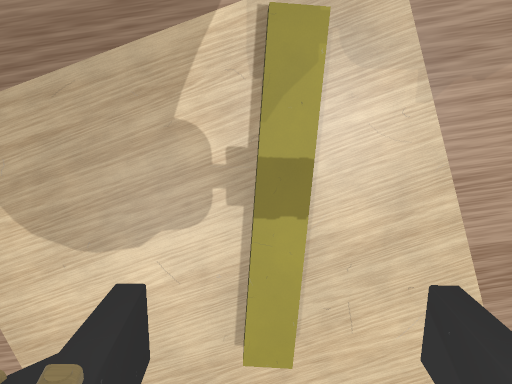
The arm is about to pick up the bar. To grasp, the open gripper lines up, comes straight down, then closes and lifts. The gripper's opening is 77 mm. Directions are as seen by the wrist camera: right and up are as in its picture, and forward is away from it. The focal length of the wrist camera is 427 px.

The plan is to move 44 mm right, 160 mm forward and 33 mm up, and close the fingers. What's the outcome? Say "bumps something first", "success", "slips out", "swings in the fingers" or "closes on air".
bumps something first

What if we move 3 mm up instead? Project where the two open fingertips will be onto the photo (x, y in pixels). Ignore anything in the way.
(148, 310) and (424, 311)
